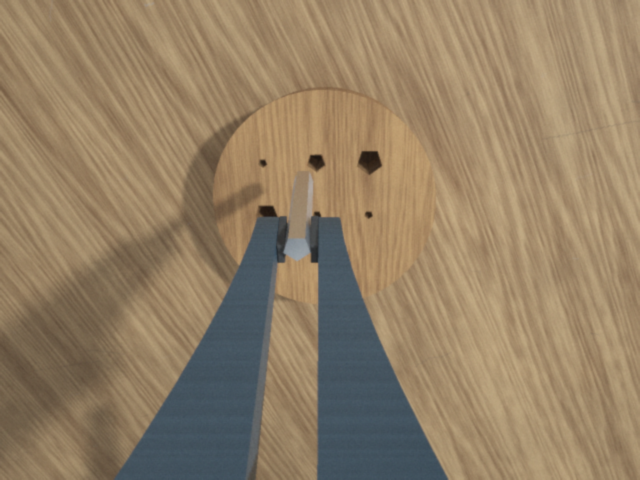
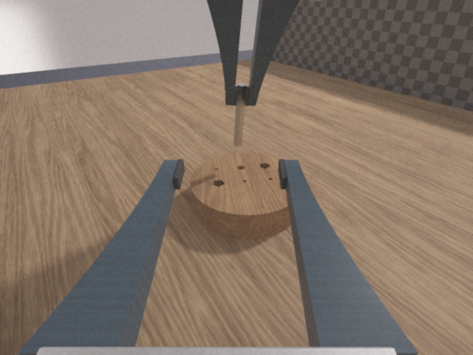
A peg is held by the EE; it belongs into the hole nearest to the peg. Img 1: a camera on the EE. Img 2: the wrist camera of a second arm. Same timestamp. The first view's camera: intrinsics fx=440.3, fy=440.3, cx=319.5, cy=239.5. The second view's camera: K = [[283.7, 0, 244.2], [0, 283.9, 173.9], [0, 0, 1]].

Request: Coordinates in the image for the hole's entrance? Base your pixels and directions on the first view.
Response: (315, 162)
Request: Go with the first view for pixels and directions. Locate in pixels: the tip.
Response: (303, 178)
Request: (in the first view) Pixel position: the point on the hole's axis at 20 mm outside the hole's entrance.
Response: (312, 172)
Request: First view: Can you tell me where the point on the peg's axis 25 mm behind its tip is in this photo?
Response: (301, 203)
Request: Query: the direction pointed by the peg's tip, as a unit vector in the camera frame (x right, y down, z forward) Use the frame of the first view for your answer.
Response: [0.00, -0.47, 0.88]
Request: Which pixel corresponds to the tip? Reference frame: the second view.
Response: (237, 144)
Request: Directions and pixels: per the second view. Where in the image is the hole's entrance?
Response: (240, 167)
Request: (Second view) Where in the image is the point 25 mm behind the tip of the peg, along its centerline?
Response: (239, 121)
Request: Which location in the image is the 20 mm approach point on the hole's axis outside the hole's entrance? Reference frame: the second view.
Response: (240, 149)
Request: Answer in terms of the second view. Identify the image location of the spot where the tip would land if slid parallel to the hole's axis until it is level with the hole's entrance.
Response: (237, 168)
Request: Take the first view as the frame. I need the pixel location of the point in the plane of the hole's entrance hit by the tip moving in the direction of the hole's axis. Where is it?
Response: (308, 165)
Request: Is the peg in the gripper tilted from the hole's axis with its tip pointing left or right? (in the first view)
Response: left
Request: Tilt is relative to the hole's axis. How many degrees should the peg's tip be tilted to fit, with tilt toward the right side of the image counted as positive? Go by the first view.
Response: 3.1°
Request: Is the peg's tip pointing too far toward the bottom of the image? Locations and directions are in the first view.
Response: No
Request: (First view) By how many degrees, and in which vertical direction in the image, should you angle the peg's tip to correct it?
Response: 6.1° down
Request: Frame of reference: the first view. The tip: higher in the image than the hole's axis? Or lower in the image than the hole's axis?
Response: lower
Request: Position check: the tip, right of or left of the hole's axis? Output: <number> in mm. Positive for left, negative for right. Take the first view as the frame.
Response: 3
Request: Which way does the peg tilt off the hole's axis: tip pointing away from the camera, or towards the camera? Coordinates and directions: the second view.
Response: away
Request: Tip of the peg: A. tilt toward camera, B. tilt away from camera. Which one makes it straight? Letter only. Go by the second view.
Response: A
